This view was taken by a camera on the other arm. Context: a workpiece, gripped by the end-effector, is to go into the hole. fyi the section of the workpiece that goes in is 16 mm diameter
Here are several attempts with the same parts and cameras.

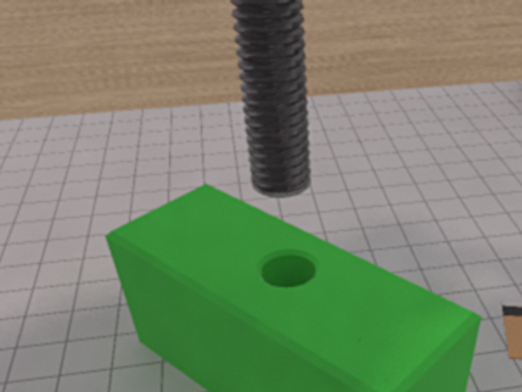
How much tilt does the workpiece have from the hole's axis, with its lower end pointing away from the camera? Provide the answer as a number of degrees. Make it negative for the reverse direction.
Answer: 0
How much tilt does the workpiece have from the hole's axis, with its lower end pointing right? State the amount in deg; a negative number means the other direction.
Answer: 0
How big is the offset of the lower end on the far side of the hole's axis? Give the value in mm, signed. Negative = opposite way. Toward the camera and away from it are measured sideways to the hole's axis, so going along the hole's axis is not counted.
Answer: -0.1
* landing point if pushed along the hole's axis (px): [288, 267]
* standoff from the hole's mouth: 27.2 mm

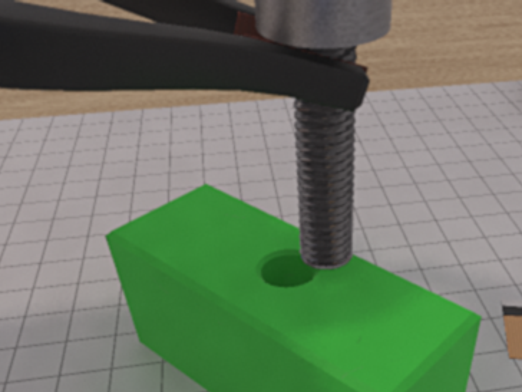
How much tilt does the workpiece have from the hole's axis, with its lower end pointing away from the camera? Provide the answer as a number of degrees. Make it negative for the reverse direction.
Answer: 1
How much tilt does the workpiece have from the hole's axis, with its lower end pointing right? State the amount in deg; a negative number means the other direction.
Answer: -1
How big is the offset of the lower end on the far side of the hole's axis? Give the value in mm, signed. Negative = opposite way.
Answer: 4.8
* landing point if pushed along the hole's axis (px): [326, 256]
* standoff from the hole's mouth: 0.2 mm

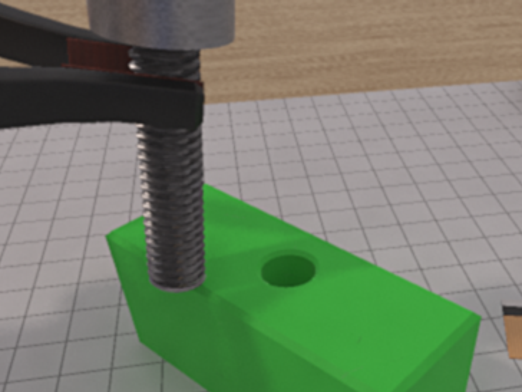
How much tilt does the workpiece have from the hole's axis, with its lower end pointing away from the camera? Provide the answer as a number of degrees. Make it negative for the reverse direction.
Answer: -4
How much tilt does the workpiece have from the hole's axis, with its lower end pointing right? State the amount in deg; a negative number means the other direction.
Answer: -8
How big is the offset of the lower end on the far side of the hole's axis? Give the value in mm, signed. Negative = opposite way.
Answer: -0.2
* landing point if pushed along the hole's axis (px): [178, 282]
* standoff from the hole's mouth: 1.6 mm

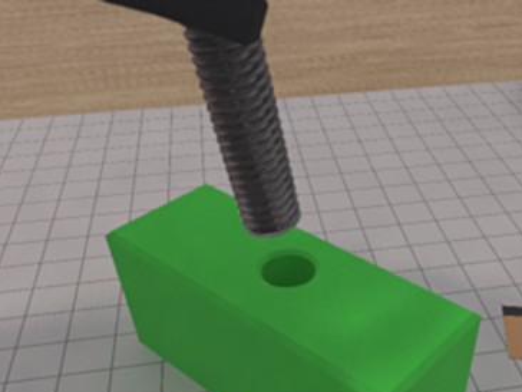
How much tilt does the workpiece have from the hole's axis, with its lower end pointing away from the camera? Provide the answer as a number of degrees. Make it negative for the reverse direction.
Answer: 4
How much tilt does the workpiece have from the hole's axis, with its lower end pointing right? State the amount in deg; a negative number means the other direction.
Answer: 8
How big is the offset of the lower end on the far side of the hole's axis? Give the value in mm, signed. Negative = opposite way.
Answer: -6.0
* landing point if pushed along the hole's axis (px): [278, 280]
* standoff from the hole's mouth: 20.0 mm

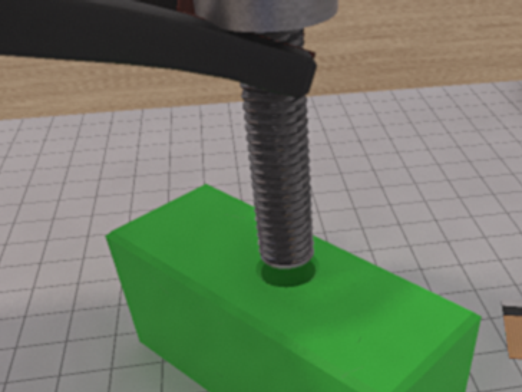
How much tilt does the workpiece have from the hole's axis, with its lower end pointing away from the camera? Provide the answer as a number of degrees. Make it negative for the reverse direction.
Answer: 0
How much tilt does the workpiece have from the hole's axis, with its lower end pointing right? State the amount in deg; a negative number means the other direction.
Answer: 0
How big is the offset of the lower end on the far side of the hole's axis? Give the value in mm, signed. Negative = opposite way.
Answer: 0.0
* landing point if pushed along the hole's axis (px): [288, 267]
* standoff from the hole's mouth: 4.7 mm

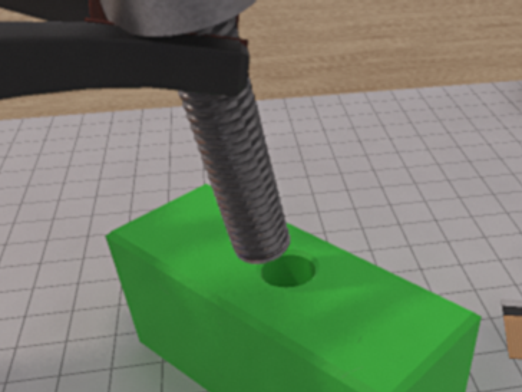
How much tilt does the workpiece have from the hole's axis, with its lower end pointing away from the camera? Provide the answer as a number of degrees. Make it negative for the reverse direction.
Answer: 8
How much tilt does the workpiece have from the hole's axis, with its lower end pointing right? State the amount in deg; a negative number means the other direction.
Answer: 8
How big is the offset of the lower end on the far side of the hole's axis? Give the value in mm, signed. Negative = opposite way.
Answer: -6.1
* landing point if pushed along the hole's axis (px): [266, 282]
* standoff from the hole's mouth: 12.6 mm

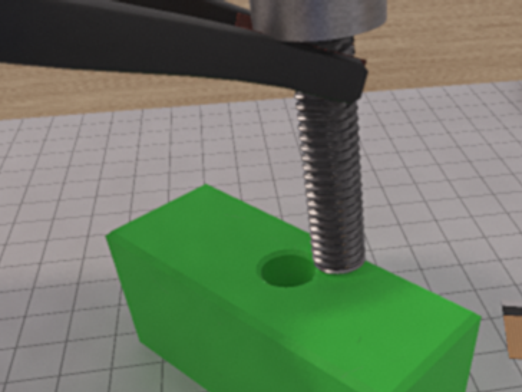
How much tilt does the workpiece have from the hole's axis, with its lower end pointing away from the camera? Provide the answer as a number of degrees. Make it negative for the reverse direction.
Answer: -3
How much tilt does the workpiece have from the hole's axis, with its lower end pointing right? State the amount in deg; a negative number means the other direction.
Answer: 4
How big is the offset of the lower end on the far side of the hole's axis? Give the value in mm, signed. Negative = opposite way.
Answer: 1.3
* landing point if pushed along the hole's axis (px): [339, 263]
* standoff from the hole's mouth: 0.8 mm
